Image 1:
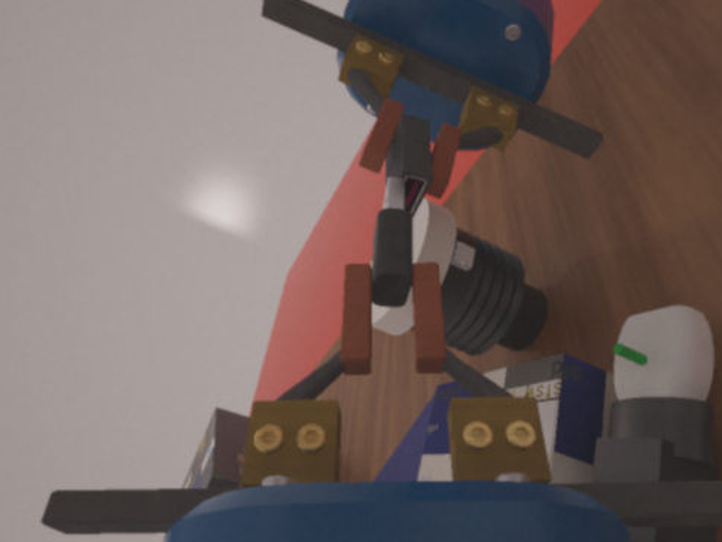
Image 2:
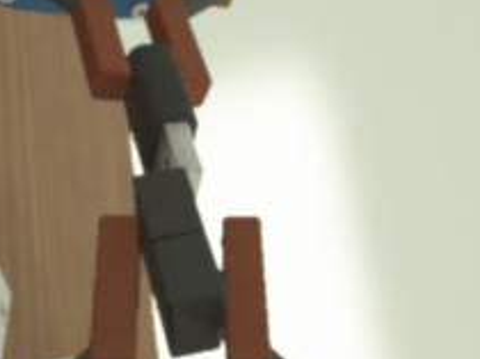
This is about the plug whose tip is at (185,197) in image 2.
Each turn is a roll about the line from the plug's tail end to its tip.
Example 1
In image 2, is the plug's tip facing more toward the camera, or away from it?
toward
